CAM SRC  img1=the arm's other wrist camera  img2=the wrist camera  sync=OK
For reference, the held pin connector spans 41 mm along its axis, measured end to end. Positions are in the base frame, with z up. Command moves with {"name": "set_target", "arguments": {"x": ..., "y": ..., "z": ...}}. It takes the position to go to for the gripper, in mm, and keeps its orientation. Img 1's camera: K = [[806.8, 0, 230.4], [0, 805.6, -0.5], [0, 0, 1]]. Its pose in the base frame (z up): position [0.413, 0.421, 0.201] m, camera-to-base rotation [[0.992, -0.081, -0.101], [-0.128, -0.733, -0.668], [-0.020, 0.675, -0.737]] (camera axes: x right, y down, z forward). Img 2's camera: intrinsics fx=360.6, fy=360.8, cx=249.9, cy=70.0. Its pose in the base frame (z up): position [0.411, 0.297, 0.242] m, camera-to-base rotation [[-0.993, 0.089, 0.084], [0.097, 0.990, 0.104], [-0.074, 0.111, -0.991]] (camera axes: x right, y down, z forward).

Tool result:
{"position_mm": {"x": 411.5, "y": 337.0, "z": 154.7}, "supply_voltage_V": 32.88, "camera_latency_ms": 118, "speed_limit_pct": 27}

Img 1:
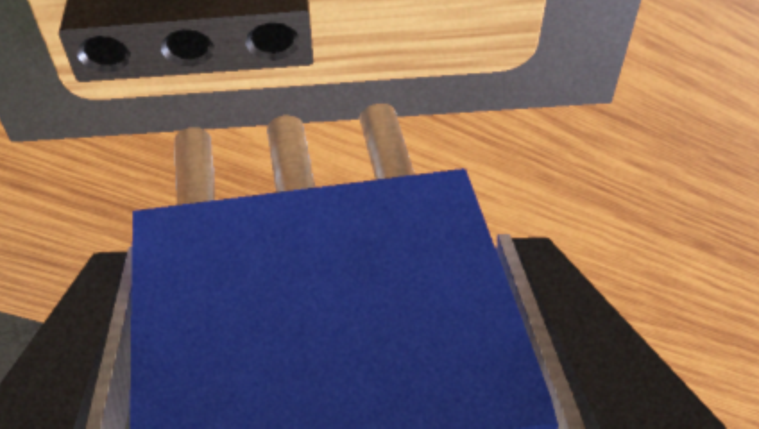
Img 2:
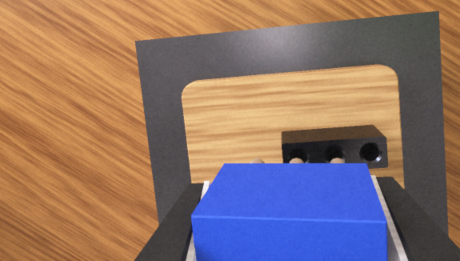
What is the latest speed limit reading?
27%
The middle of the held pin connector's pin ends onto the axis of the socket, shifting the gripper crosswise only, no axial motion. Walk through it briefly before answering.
Now at {"x": 411.5, "y": 337.0, "z": 154.7}
Move by {"x": -13.1, "y": 2.5, "z": 0.0}
x: 411.5 - 13.1 = 398.4
y: 337.0 + 2.5 = 339.5
z: 154.7 + 0.0 = 154.7
Answer: {"name": "set_target", "arguments": {"x": 398.4, "y": 339.5, "z": 154.7}}
